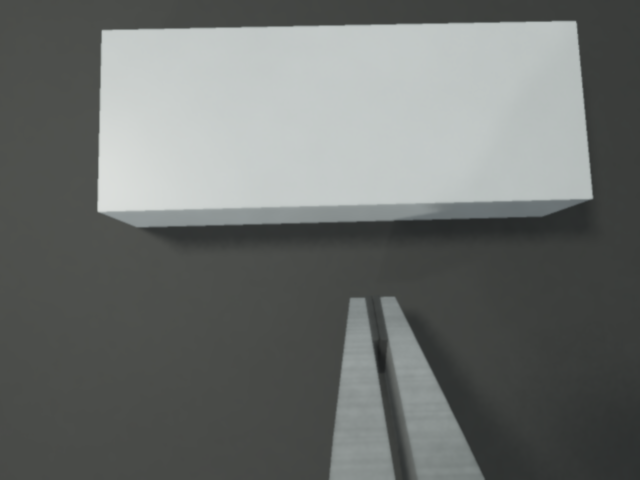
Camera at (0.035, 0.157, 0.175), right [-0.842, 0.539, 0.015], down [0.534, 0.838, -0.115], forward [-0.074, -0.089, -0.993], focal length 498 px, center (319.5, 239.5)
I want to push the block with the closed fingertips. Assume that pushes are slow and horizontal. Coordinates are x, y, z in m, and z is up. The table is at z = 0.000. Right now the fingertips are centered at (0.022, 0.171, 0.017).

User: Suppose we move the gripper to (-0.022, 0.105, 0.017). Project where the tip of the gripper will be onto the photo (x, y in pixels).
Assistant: (373, 70)

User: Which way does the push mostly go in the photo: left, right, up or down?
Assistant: up

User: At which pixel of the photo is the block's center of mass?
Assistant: (341, 131)

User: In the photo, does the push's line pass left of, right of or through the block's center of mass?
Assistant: Right of it

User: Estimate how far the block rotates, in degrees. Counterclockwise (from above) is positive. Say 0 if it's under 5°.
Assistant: 27
